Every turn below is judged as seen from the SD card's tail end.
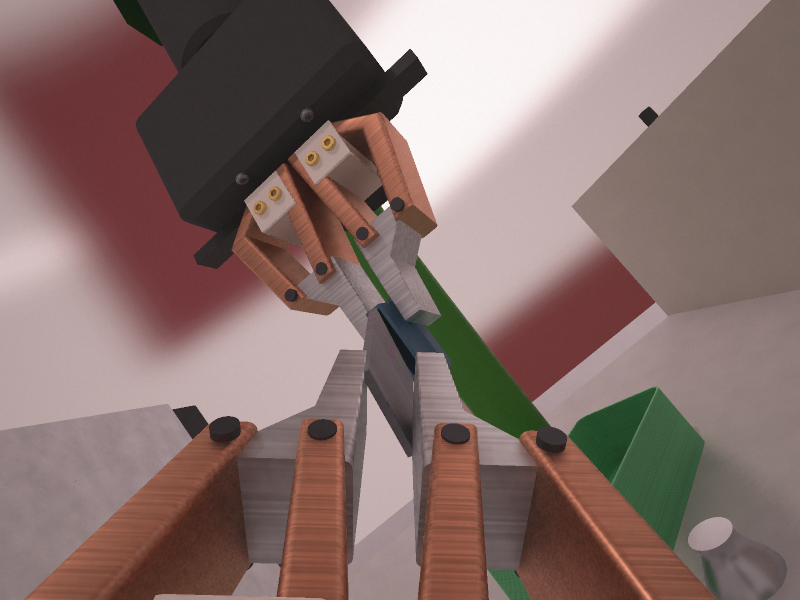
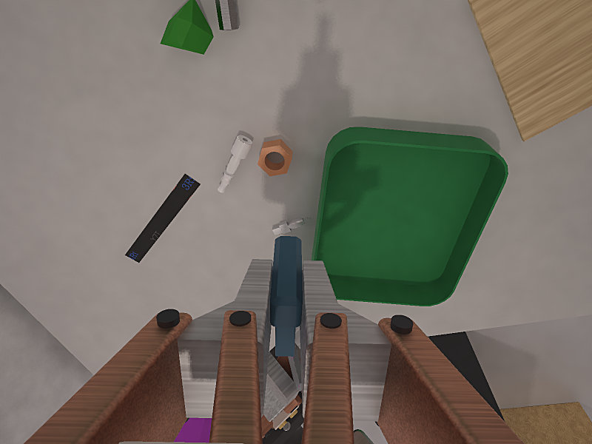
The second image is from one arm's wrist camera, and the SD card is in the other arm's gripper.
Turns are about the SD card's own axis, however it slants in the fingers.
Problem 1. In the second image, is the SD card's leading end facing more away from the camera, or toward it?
Toward
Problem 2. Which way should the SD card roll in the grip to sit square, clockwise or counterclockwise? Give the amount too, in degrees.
Clockwise, 27°
